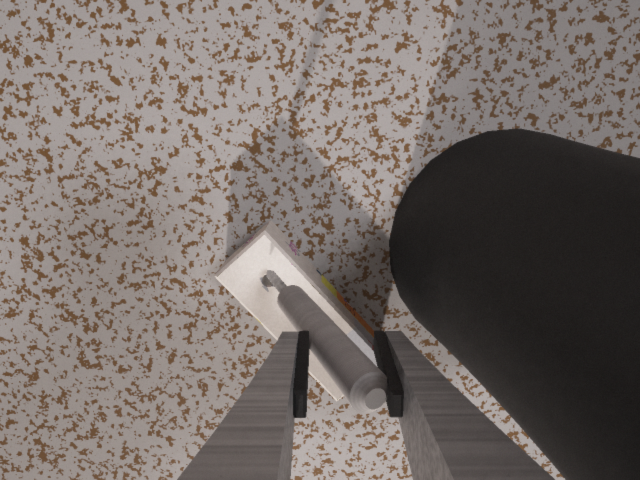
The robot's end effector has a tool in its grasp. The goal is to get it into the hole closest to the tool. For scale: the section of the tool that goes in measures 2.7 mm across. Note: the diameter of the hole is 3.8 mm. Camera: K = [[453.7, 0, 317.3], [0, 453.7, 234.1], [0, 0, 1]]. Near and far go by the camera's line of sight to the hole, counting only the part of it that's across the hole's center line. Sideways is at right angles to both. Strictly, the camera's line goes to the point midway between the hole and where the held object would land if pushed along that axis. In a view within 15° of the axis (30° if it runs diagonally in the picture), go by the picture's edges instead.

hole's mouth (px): (268, 280)
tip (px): (267, 270)
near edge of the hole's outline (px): (270, 274)
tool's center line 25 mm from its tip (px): (291, 299)
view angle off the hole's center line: 19°
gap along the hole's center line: 2.4 mm
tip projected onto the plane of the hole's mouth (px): (268, 268)
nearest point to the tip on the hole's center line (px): (267, 282)

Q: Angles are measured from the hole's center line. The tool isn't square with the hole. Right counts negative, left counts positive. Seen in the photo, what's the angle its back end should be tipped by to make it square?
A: 19°

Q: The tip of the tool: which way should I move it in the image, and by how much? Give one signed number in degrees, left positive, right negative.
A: -19°

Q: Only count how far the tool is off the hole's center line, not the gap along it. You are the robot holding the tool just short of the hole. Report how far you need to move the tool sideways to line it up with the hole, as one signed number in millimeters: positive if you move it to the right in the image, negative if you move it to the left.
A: +1.3 mm

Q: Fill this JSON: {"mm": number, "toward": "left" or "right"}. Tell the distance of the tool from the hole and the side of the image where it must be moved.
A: {"mm": 1.3, "toward": "right"}

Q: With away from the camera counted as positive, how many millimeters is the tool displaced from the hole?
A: -3.5 mm

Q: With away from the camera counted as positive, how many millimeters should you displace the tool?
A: 3.5 mm
